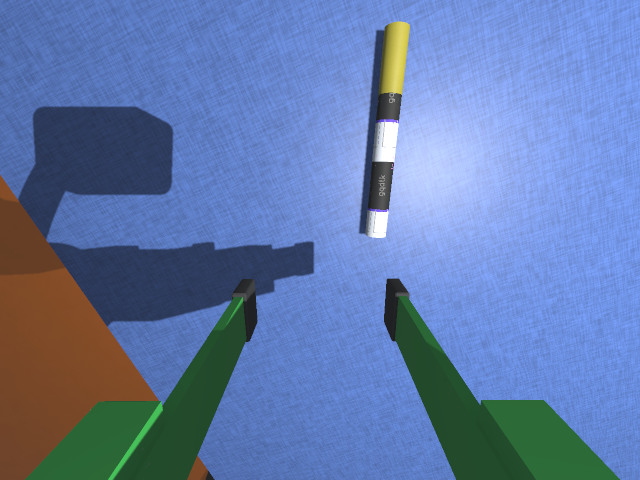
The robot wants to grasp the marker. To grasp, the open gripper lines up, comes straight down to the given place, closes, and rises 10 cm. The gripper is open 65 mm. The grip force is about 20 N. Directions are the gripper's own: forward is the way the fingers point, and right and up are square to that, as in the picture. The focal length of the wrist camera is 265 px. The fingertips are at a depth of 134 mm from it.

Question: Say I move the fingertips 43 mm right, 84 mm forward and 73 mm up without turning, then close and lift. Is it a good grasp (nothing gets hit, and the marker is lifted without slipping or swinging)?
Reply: Yes
